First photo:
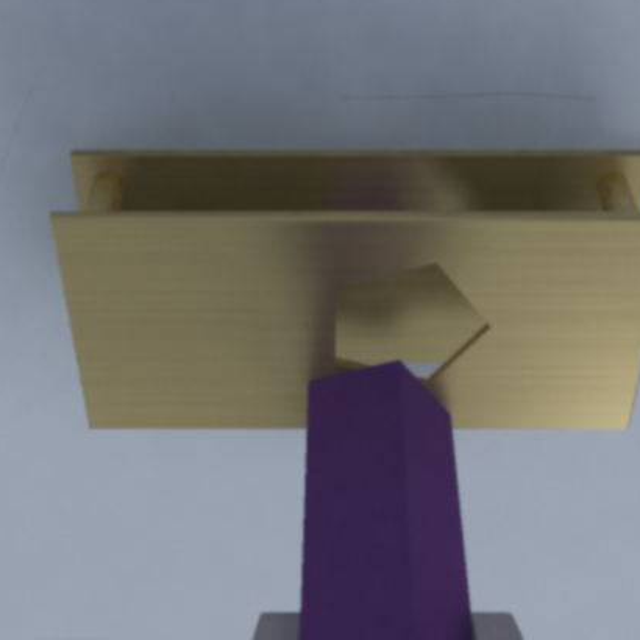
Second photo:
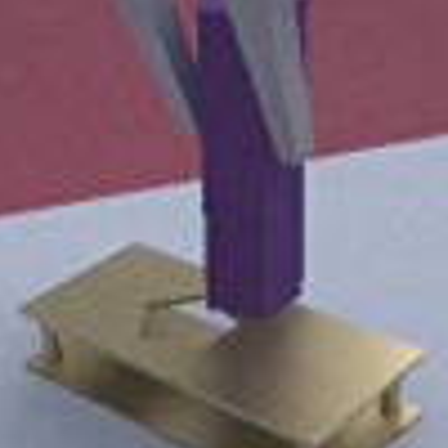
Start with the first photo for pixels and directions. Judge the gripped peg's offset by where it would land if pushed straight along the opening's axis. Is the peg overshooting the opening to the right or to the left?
left

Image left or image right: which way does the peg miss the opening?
Image left

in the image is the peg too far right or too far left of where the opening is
too far left

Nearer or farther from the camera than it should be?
farther
